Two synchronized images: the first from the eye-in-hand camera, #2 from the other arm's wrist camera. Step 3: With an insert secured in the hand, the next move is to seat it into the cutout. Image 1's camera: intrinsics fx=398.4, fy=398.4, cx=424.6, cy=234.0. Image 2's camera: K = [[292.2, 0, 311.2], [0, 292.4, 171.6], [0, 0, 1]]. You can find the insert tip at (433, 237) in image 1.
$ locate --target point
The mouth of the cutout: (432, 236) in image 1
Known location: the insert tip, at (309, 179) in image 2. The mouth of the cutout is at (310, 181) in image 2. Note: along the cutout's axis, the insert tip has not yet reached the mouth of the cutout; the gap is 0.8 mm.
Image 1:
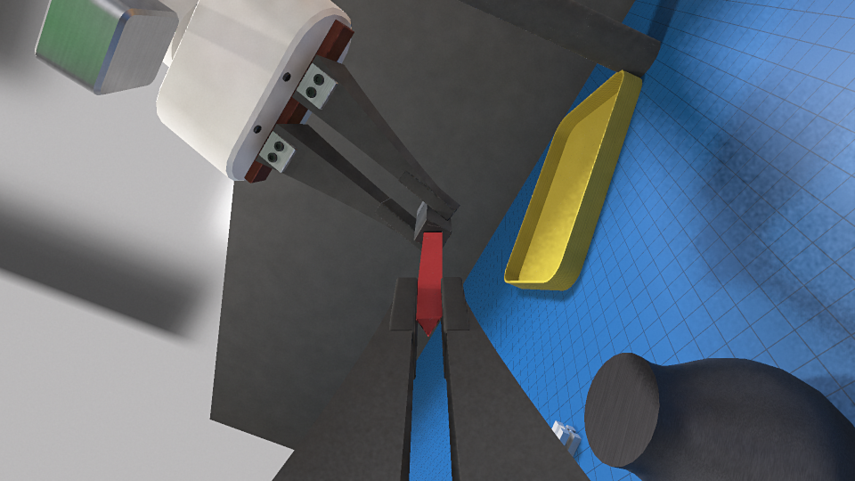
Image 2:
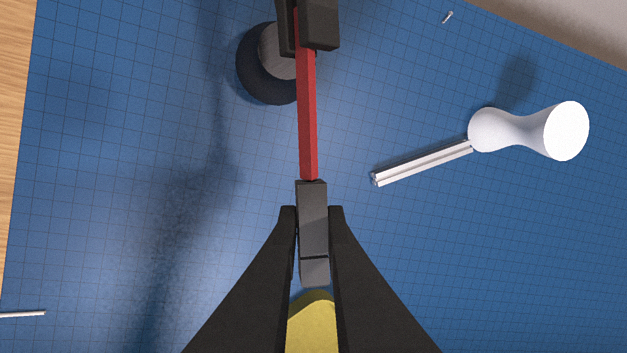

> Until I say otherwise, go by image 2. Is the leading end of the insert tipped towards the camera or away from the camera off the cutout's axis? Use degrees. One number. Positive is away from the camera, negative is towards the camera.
1
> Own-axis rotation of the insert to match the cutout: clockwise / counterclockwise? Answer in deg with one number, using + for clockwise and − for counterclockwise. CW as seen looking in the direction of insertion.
0
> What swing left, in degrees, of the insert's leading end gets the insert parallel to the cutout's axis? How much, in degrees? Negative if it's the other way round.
0
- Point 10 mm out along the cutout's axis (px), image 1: (432, 243)
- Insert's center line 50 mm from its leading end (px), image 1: (430, 280)
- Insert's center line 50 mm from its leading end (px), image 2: (306, 77)
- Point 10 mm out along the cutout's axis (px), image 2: (309, 161)
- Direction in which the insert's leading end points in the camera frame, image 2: [0.03, 0.99, 0.14]
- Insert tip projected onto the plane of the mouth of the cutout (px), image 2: (309, 181)
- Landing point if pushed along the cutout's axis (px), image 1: (433, 236)
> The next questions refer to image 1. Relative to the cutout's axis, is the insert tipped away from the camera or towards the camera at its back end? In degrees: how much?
Towards, 1 degree
